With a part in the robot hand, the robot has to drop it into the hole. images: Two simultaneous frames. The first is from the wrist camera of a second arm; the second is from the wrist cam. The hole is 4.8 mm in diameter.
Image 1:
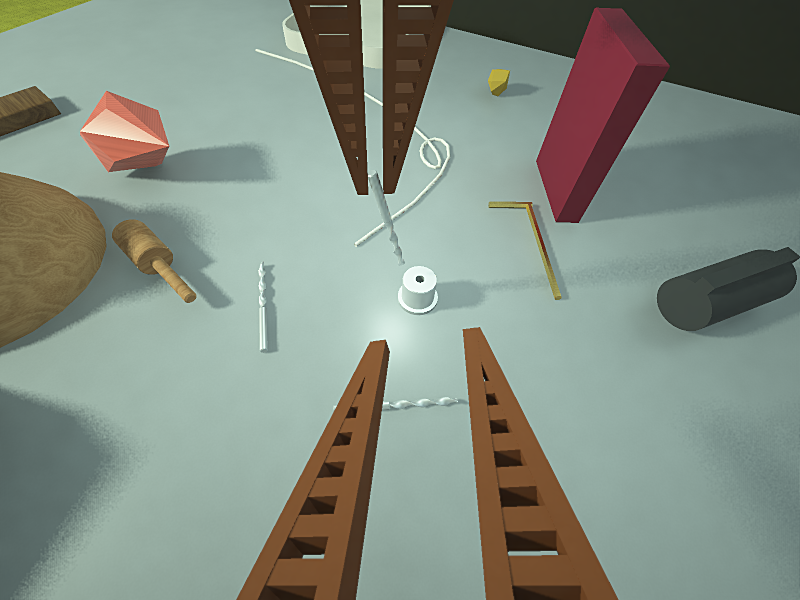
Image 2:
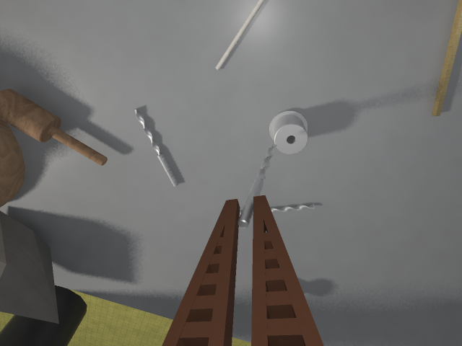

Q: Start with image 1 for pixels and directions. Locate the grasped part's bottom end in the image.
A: (401, 263)
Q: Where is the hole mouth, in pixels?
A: (420, 279)
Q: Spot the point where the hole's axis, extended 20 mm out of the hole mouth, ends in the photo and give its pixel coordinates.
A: (423, 252)
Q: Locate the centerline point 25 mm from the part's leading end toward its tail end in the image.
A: (390, 229)
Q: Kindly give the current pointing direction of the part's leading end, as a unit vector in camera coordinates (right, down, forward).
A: [0.20, 0.52, 0.83]
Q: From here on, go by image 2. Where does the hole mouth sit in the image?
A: (291, 139)
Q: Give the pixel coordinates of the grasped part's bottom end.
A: (273, 146)
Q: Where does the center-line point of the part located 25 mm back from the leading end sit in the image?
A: (262, 173)
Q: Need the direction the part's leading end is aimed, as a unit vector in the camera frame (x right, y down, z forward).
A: [0.31, -0.55, 0.77]
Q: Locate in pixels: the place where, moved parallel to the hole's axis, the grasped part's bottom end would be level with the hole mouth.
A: (272, 138)
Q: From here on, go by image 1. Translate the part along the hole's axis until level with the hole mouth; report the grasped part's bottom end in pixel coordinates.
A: (400, 276)
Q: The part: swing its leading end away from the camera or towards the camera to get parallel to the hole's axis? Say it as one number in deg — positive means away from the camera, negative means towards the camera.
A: -4
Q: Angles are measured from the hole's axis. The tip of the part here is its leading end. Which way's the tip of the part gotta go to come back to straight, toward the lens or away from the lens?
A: Toward
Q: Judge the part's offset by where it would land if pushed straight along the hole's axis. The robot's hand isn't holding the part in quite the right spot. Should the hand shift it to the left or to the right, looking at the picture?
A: It should shift it to the right.
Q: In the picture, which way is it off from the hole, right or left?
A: left
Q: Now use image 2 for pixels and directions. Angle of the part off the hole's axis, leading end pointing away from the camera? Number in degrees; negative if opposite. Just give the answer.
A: -1
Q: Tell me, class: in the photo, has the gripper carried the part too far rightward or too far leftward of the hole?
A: It has carried it too far leftward.
